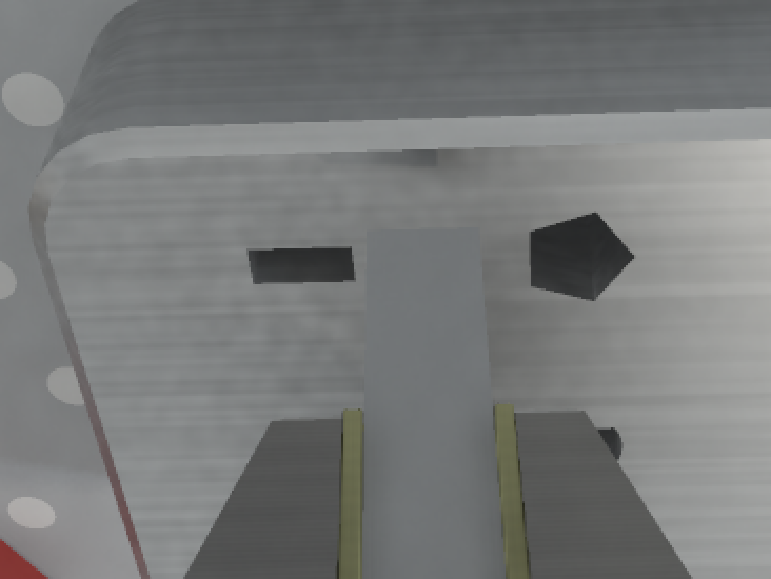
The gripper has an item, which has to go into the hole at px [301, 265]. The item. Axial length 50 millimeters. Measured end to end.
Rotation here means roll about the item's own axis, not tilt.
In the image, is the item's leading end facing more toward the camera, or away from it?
away
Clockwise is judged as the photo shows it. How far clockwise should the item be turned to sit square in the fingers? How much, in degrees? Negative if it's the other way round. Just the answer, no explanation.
0
